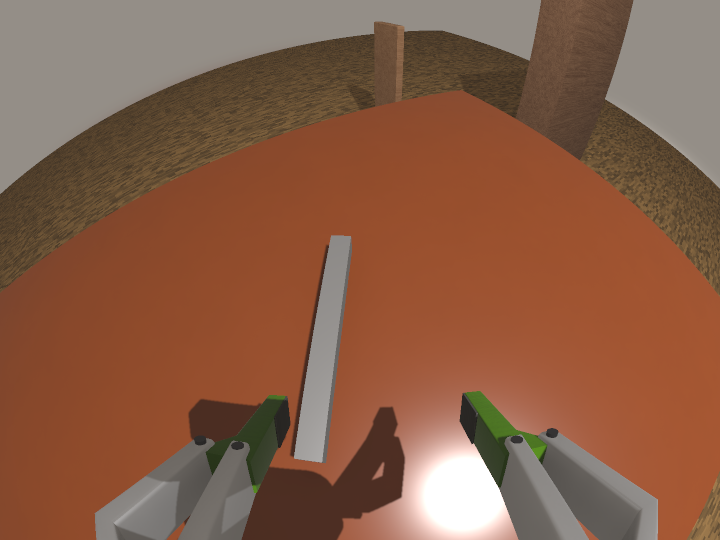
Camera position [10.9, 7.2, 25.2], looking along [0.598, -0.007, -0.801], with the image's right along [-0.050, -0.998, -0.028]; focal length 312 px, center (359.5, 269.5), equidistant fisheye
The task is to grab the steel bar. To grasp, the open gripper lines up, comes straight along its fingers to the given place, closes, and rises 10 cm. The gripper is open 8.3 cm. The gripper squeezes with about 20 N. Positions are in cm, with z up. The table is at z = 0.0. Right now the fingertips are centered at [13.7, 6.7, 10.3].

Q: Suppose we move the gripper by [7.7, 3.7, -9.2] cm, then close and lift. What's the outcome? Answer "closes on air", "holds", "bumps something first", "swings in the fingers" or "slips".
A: holds

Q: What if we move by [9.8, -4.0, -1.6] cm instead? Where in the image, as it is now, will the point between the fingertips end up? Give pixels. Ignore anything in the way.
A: [423, 264]

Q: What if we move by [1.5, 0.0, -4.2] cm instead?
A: [372, 401]
